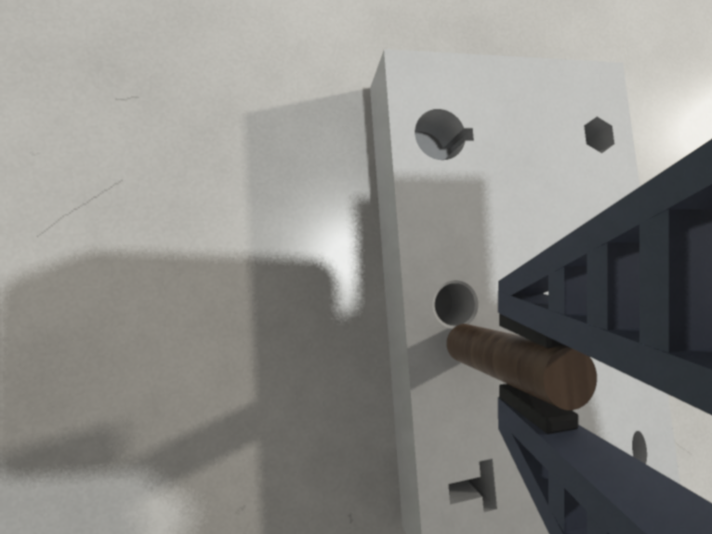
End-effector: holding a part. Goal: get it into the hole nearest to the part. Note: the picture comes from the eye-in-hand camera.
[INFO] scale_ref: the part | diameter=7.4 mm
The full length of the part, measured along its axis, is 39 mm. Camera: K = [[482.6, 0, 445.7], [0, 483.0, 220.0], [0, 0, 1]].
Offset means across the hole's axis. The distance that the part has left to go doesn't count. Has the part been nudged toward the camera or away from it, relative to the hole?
Away from it
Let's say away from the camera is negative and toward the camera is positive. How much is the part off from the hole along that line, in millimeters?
-2.8 mm
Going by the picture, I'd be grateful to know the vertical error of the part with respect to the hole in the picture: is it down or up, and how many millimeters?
Down, 7.0 mm
